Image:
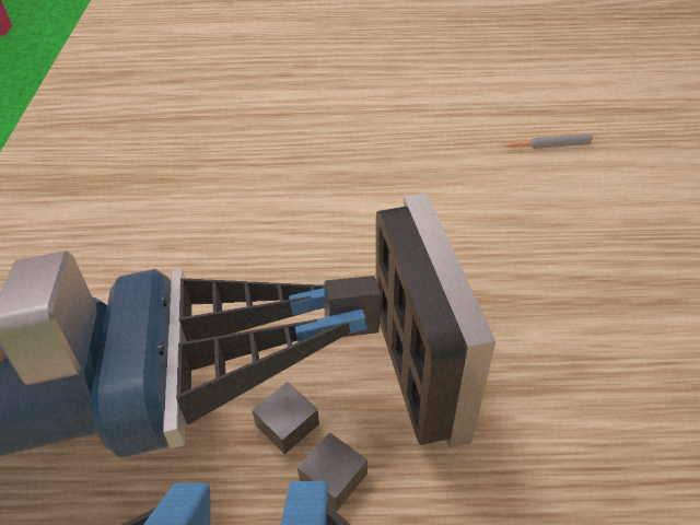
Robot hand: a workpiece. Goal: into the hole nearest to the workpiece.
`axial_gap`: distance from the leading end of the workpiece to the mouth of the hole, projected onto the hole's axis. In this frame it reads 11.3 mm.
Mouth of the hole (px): [399, 300]
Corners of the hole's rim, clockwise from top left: [395, 271], [404, 296], [402, 328], [394, 304]
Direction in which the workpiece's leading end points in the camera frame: [0.98, -0.09, 0.19]
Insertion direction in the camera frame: [0.98, -0.17, 0.13]
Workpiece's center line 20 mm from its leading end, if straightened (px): [336, 311]
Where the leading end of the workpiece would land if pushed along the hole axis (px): [399, 300]
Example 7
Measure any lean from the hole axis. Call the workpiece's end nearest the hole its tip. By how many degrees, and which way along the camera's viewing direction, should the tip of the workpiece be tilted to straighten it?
4° toward the camera
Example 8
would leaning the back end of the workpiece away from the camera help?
yes
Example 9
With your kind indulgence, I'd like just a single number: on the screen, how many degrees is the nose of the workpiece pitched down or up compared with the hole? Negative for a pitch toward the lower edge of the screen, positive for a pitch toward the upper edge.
-4°
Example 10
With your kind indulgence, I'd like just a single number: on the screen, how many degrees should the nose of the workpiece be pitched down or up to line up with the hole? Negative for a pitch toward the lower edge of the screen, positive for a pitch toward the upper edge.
+4°
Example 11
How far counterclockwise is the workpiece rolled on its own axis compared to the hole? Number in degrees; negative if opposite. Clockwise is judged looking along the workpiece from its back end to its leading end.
+11
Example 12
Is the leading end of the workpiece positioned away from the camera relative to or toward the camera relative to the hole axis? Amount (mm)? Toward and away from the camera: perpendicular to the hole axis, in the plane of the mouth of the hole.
Hard to tell from this view: probably between 4.0 mm toward and 7.0 mm away. I'd look again from closer, or from another side.
